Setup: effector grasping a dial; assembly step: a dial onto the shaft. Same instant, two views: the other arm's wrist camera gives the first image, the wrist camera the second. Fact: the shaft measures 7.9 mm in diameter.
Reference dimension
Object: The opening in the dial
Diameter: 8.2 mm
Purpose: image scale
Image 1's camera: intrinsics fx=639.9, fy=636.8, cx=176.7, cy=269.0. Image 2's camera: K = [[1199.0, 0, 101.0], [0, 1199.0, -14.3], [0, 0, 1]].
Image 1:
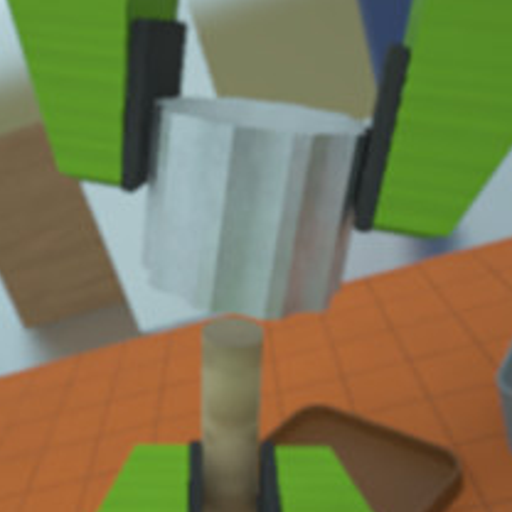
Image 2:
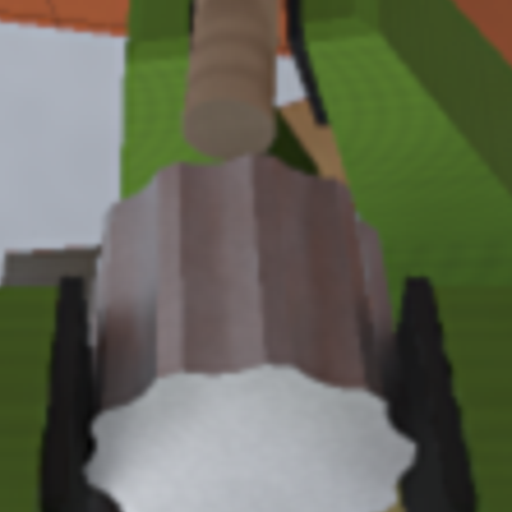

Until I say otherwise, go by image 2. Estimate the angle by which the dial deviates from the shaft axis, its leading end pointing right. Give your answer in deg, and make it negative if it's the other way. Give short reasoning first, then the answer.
Leading end at (236,253)
10 mm back along its center line: (241,358)
If it were straight, that would be at (228,362)
The difference has a component of 12.6 px right
At about 13.45 px/mm, that's 12.6 / 13.45 = 0.9 mm
Its tail end leans asin(0.9 / 10) = 5° that way, so its leading end points left
Final answer: -5
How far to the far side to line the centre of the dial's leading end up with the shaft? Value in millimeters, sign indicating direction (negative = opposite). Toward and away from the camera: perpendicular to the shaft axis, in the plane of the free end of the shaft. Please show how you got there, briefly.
Image 2: leading end at (236,253), shaft at (227,130)
Image 1: leading end at (239,275), shaft at (232,331)
Let g be the gap along the axis, d the offset away from image 2's camera, and s the offset to the right in image 2
s ≈ 1.5 mm
In image 2 it looks 9.8 mm out along the axis: 0.75 g + 0.66 d - 0.01 s = 9.8
In image 1 it looks 6.5 mm out along the axis: 0.87 g - 0.48 d - 0.11 s = 6.5
Solving: g = 9.8 mm, d = 3.8 mm
Final answer: -3.8
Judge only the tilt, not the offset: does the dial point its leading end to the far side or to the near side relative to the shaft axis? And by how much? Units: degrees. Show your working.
Leading end at (236,253)
10 mm back along its center line: (241,358)
If it were straight, that would be at (228,362)
The difference has a component of 5.3 px to the near side
At about 7.23 px/mm, that's 5.3 / 7.23 = 0.7 mm
Its tail end leans asin(0.7 / 10) = 4° that way, so its leading end points to the far side
Final answer: 4° to the far side
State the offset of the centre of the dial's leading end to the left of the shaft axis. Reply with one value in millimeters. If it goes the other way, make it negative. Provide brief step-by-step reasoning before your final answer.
Leading end at (236,253), shaft at (227,130)
Gap along the axis ≈ 9.8 mm
Pushed straight on, it lands at (242,160)
Its miss has a component of 17.2 px right
Scale that way ≈ 11.65 px/mm
Offset = 17.2 / 11.65 = 1.5 mm
Final answer: -1.5
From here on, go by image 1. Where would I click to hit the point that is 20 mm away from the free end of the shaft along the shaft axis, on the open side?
(236,180)
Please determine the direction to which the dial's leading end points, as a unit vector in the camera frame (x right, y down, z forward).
[-0.10, 0.92, 0.37]
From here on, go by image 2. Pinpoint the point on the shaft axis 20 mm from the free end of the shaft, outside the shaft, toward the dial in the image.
(210,335)
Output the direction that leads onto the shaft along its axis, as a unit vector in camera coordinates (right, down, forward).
[0.14, -0.66, 0.74]
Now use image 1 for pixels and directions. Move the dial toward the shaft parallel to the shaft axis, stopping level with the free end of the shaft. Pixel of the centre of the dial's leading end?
(237,348)
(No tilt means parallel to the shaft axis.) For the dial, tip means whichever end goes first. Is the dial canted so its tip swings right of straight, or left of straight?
Left
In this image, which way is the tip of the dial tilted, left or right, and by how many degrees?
Left, 6 degrees
